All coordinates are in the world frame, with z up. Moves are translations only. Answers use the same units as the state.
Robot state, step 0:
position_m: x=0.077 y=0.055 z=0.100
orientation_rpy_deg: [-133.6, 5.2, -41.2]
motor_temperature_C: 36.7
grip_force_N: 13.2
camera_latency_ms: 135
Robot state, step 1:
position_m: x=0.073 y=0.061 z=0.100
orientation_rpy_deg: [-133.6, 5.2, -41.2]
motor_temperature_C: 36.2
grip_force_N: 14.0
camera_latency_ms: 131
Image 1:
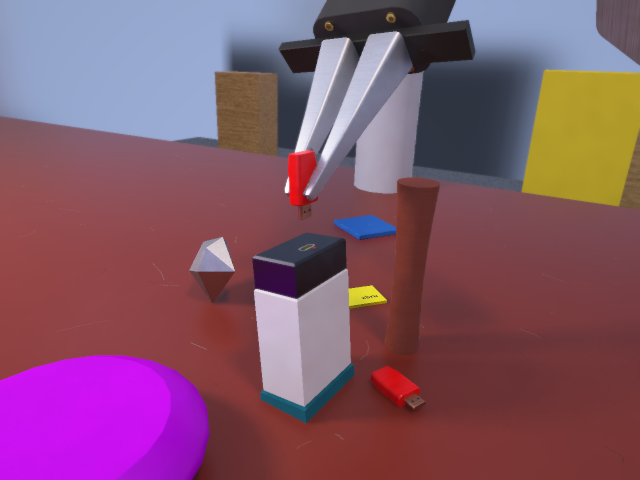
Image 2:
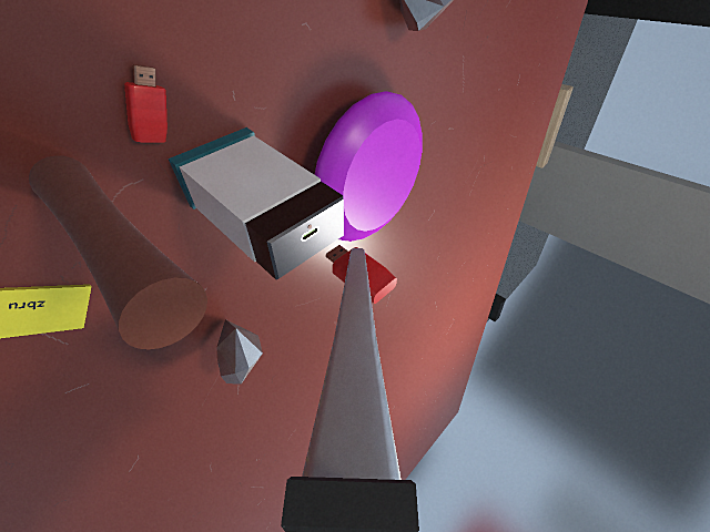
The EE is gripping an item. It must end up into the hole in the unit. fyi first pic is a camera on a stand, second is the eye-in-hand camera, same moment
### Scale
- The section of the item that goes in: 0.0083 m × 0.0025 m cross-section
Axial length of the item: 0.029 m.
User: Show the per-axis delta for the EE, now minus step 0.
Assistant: x=-0.004 y=0.006 z=0.000

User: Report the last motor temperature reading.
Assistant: 36.2 C

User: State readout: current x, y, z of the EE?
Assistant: x=0.073 y=0.061 z=0.100
